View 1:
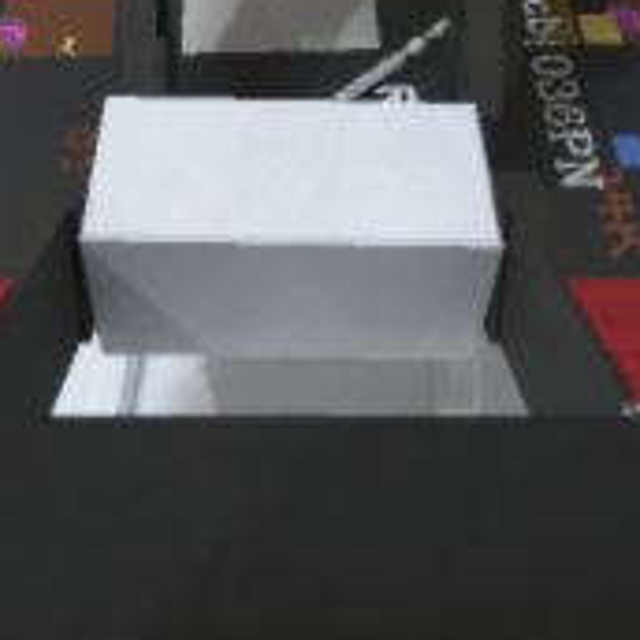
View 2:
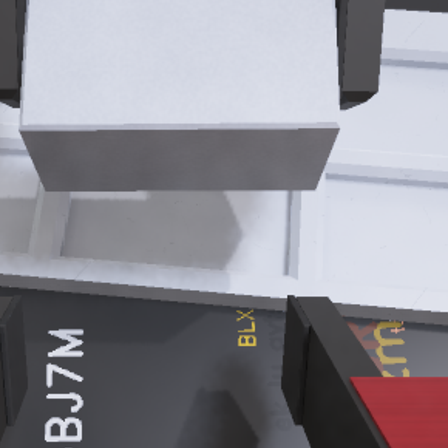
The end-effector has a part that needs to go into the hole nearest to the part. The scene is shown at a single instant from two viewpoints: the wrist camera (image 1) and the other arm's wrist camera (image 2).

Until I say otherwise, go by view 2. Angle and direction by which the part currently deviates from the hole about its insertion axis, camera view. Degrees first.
4.8° counterclockwise
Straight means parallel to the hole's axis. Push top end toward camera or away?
away
